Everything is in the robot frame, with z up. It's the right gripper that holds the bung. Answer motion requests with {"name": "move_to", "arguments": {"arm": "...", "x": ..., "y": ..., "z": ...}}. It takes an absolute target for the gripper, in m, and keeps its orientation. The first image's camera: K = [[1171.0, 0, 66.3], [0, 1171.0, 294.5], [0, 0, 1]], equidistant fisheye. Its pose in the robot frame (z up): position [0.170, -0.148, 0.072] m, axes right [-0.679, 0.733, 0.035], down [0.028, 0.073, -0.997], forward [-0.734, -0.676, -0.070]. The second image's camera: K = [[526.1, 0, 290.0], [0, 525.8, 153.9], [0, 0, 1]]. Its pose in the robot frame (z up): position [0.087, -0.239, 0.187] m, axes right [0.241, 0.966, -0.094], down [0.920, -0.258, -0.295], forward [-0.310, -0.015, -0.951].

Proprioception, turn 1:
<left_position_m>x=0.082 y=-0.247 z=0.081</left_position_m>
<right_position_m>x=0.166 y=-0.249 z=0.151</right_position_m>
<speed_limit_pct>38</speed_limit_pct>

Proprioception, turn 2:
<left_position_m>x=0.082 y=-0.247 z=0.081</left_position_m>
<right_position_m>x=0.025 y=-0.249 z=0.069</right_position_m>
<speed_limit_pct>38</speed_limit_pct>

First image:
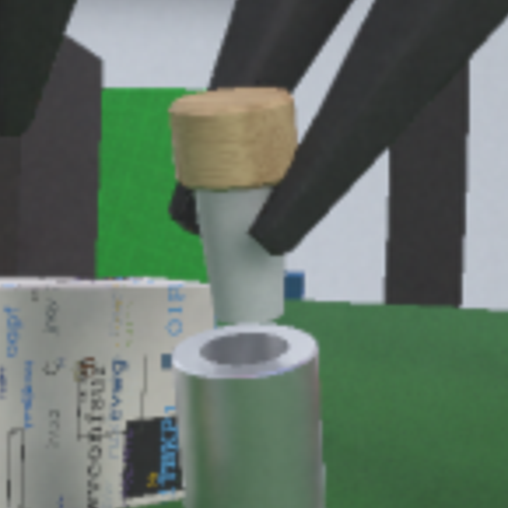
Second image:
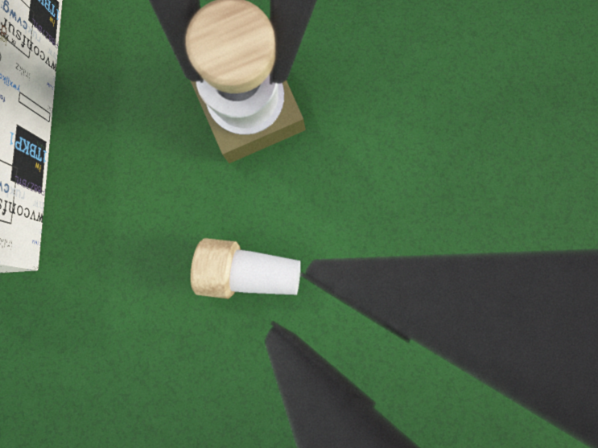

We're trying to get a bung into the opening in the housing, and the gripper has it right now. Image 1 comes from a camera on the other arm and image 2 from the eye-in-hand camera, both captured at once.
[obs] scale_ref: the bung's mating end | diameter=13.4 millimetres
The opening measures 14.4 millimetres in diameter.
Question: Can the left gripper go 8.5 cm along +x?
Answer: {"name": "move_to", "arguments": {"arm": "left", "x": 0.167, "y": -0.247, "z": 0.081}}

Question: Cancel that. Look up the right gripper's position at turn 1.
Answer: x=0.166 y=-0.249 z=0.151
